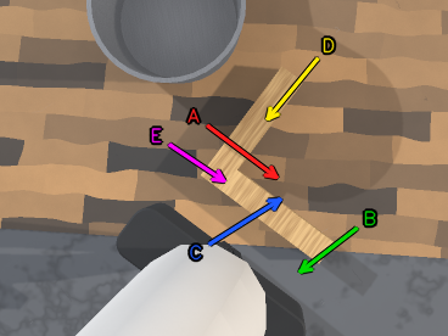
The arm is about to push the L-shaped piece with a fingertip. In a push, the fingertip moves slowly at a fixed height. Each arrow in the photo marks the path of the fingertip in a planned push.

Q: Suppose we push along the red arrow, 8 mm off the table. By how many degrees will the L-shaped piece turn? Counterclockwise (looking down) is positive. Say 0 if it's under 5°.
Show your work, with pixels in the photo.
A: The push goes from [208, 126] to [276, 177].
In the photo, it goes mostly right.
The center of mass is at [264, 169].
The push's line passes through the center of mass.
Pushing right, through the center of mass, slides it with almost no turn.
Answer: 0
